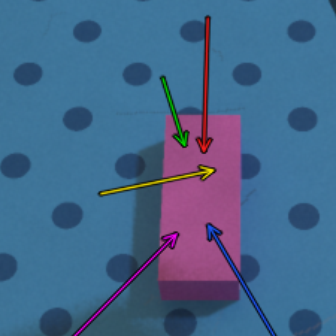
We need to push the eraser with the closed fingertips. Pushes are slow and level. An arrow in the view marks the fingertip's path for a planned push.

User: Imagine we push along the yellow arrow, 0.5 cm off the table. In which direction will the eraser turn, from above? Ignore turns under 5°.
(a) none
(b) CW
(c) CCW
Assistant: b
